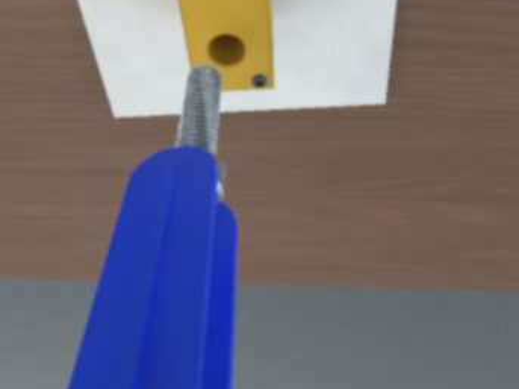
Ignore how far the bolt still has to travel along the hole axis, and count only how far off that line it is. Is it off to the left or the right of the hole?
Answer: left

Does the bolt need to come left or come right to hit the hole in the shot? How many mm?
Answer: Right, 6.4 mm

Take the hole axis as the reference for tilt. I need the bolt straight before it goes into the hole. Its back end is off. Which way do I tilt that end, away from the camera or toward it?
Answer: Toward the camera.

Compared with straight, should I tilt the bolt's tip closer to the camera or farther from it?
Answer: Farther from the camera.
